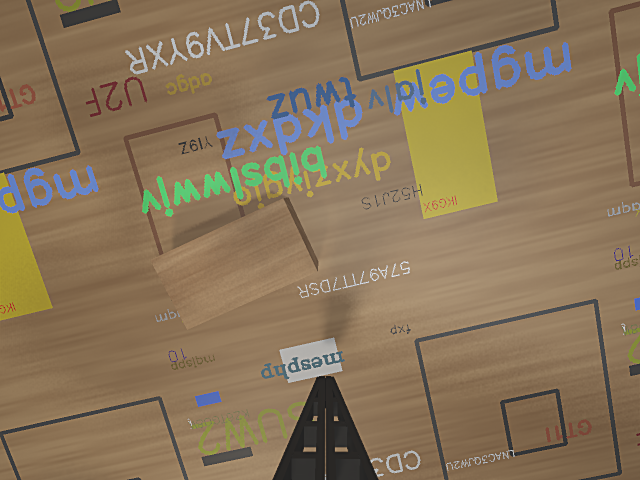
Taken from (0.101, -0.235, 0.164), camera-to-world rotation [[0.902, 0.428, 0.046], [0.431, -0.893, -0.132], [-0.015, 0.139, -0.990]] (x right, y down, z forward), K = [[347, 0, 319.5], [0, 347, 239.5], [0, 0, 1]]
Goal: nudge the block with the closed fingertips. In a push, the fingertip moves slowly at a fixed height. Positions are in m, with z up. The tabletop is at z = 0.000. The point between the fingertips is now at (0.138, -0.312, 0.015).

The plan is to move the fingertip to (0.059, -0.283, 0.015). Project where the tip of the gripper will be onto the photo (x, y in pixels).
(191, 249)

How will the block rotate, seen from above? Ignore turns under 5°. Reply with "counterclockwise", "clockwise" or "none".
clockwise

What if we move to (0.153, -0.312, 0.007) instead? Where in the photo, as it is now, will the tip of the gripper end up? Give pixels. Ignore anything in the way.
(352, 384)

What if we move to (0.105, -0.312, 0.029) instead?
(253, 365)

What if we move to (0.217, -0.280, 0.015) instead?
(511, 391)

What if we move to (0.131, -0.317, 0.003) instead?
(307, 370)
